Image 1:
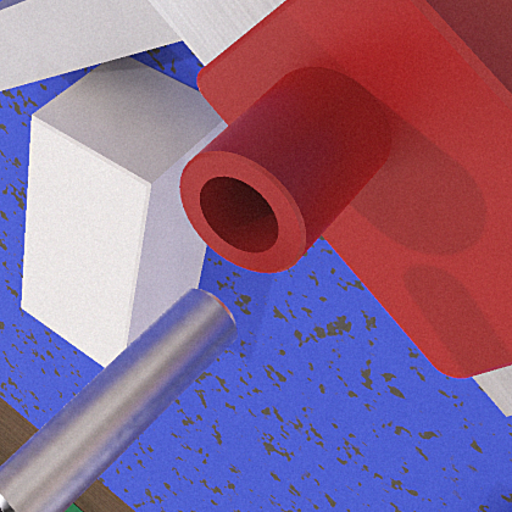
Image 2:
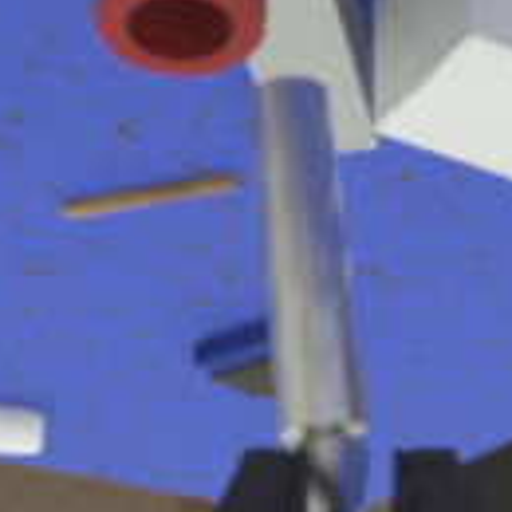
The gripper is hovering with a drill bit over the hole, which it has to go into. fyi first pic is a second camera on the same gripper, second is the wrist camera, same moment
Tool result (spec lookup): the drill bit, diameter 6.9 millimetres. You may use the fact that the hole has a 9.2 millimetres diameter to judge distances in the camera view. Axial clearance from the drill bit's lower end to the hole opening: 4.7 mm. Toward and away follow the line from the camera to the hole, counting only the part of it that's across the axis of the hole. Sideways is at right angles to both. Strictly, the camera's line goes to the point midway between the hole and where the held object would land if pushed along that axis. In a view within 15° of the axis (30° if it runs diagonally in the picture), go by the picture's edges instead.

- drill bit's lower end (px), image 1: [215, 310]
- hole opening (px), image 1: [238, 214]
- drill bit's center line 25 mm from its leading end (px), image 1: [44, 476]
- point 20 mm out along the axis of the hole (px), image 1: [123, 330]
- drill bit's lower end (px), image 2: [287, 89]
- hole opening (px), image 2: [179, 28]
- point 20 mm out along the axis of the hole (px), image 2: [160, 225]
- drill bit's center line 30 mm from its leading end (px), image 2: [323, 434]
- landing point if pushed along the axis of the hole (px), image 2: [289, 47]
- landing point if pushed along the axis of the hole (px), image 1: [238, 285]

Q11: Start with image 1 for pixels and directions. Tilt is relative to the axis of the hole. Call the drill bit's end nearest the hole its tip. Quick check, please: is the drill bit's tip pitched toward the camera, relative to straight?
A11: Yes

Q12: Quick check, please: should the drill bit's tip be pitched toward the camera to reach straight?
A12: No

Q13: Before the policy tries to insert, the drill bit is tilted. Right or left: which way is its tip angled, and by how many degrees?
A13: Right, 2 degrees

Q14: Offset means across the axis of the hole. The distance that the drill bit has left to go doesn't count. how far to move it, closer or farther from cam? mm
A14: closer, 8.2 mm

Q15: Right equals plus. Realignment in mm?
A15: -4.9 mm

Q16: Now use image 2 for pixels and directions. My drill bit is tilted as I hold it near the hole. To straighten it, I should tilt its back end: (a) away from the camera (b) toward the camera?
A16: b
